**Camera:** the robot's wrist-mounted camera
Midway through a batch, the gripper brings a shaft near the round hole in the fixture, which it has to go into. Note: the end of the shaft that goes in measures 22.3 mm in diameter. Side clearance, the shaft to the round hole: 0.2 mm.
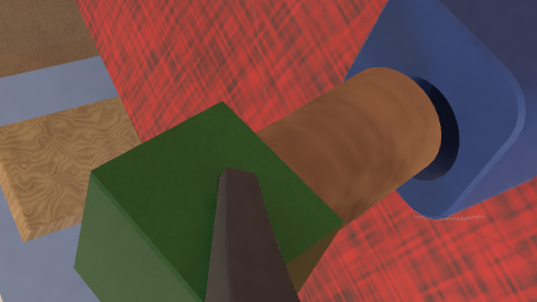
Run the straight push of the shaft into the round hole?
Not yet. Tilt the shaft's rear end 10° up in the image and 3° away from the camera, pivoting on its tip. Move the shaft 3 mm down in the image and 6 mm away from the camera. Then guide it straight in.
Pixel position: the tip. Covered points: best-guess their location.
[390, 120]
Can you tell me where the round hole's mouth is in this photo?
[414, 128]
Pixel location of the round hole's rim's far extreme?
[379, 140]
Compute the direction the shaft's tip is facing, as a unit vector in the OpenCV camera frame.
[0.75, -0.41, 0.53]
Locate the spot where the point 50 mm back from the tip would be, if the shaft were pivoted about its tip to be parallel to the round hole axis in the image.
[173, 193]
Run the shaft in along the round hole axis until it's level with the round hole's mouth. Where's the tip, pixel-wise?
[431, 106]
